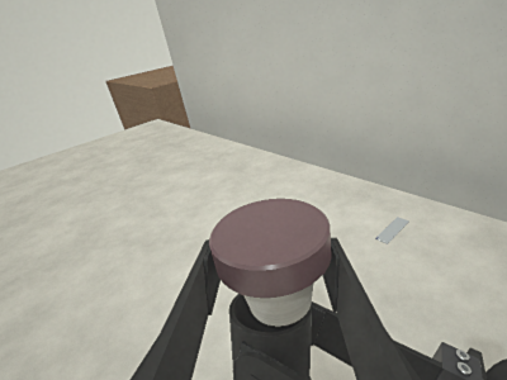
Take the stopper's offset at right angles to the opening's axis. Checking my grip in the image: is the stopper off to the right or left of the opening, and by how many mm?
Right, 5 mm

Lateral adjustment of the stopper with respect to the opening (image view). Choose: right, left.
Left

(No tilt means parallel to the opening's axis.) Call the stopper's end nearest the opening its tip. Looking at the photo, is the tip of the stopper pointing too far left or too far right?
It's pointing too far right.

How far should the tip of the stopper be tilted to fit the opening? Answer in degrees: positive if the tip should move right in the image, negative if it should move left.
-7°

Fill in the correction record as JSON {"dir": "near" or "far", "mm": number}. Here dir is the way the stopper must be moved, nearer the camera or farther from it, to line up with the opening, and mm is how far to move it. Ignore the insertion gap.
{"dir": "far", "mm": 4}

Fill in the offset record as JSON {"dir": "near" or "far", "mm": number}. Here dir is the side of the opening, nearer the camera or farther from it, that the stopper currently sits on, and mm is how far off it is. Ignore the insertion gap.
{"dir": "near", "mm": 4}

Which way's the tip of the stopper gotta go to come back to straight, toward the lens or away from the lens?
Toward

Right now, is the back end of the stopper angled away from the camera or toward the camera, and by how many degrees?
Toward the camera, 10 degrees

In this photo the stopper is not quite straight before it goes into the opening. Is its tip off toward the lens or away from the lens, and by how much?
Away from the lens, 10°
